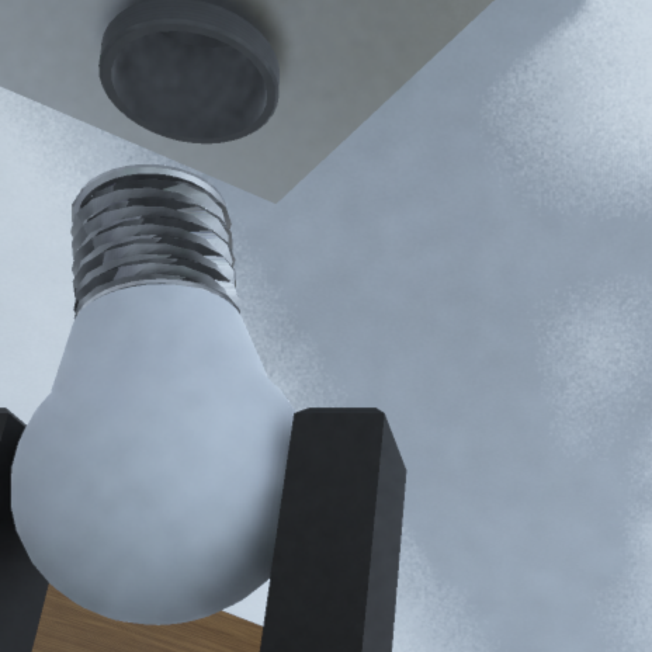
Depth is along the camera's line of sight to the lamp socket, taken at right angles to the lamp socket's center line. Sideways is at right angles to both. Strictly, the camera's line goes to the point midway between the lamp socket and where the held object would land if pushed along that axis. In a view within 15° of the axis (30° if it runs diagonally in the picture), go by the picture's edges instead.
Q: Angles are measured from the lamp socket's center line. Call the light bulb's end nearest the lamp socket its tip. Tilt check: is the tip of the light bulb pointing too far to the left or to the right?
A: left

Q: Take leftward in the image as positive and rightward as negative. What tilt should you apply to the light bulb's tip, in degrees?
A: -7°

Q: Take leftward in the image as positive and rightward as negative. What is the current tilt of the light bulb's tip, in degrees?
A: 7°

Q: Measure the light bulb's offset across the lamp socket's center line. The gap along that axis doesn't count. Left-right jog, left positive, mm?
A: -3 mm

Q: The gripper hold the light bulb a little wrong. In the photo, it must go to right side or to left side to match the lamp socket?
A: Right side

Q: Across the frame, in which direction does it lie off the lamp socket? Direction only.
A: left

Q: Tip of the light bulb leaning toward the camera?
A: No
